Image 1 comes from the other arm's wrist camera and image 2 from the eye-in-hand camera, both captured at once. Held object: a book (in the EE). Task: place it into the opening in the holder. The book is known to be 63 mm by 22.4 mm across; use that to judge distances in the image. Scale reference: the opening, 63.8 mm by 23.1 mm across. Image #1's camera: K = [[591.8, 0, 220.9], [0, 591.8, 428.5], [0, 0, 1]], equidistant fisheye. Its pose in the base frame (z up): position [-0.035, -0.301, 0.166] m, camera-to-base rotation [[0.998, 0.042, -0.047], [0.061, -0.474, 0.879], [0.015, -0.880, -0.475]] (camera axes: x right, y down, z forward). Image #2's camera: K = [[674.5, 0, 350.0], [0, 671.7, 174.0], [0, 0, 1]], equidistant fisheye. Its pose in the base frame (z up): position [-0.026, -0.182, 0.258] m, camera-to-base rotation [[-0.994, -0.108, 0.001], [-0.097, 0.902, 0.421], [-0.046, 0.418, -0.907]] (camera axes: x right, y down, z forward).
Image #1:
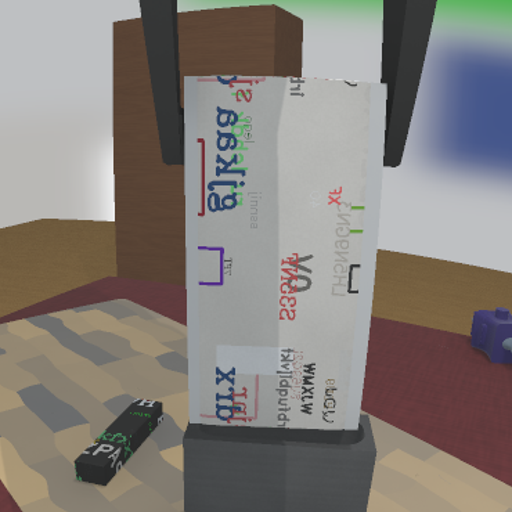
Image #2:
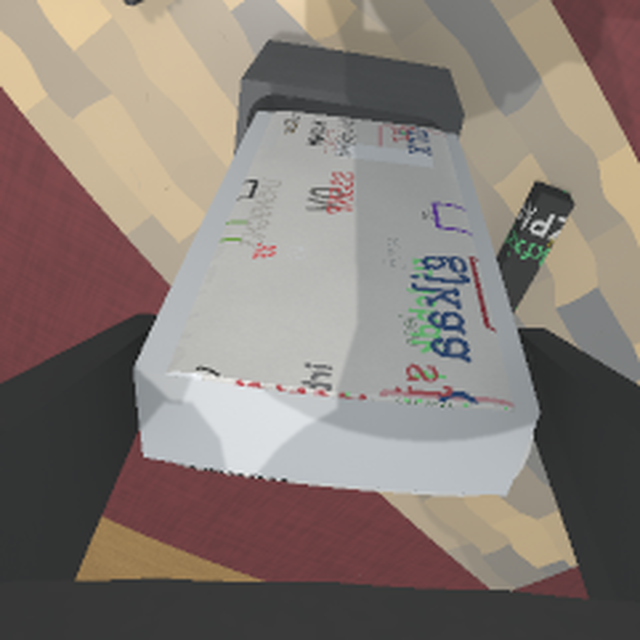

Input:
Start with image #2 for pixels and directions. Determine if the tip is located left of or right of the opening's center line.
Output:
right
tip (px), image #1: (272, 413)
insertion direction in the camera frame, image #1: [-0.02, 0.88, 0.48]
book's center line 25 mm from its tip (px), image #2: (353, 186)
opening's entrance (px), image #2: (346, 139)
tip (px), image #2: (355, 152)
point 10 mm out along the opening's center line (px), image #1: (282, 402)
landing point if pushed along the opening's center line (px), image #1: (271, 422)
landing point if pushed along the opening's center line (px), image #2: (356, 148)

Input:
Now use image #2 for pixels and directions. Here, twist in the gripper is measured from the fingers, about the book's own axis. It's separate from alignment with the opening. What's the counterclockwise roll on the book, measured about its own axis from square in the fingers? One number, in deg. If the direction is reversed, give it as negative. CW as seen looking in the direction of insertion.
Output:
-4
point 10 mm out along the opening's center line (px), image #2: (344, 152)
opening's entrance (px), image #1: (281, 425)

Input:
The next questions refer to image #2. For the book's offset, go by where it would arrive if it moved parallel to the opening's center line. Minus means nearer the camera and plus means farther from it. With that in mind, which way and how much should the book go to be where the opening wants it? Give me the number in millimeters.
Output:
-2.5 mm

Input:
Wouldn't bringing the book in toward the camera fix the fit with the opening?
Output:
Yes

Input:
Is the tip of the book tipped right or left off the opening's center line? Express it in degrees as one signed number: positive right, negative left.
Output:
-1
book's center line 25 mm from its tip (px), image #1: (275, 352)

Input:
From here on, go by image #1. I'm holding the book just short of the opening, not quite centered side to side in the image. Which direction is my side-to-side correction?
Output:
Rightward.

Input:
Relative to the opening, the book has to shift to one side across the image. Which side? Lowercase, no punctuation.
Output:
right
